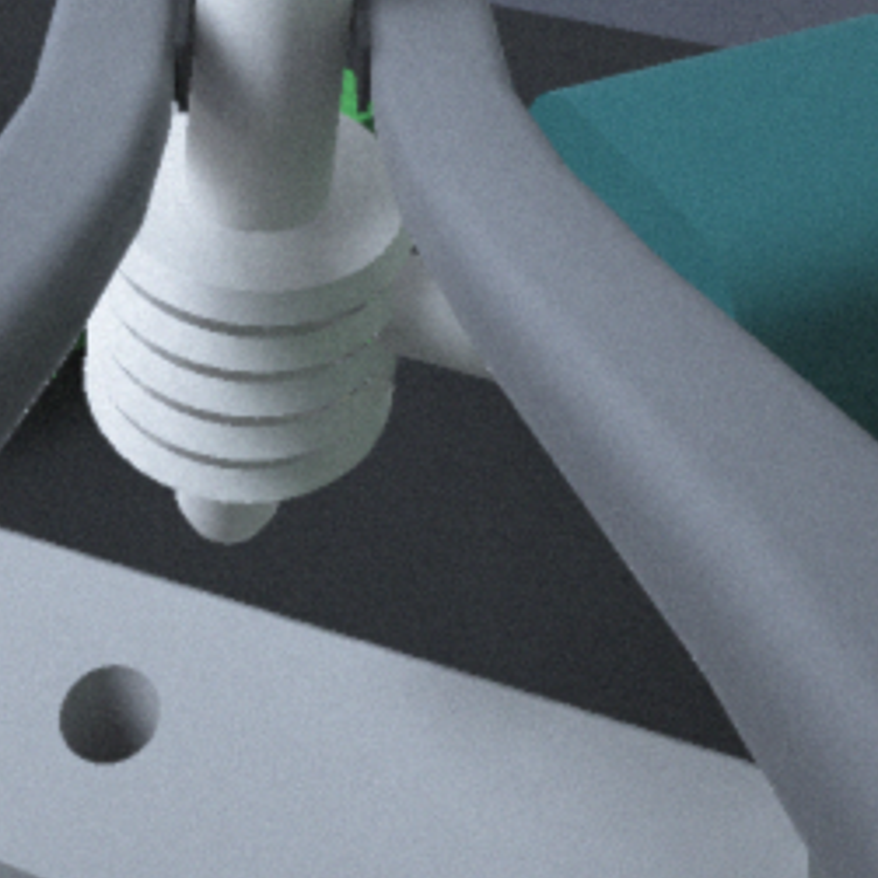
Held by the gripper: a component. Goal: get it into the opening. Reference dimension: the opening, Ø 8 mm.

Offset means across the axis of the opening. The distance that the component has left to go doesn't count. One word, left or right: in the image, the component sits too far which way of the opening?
right

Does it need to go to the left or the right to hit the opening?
left

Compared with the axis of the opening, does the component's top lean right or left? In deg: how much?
right, 4°

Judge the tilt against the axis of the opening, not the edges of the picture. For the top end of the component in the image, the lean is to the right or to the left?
right

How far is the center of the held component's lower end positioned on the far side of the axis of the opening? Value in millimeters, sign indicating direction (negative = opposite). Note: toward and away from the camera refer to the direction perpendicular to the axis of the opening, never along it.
-1.7

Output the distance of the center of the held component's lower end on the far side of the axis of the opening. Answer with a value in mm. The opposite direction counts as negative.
-1.7

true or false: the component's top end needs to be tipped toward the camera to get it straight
false

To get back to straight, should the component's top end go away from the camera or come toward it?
Away
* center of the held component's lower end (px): (226, 506)
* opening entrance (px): (110, 713)
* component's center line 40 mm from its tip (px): (269, 45)
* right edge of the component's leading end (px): (266, 505)
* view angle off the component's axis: 40°
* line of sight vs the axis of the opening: 37°
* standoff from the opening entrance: 21.8 mm
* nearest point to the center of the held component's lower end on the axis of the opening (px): (100, 497)
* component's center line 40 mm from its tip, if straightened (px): (220, 28)
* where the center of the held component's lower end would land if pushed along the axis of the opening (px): (229, 723)
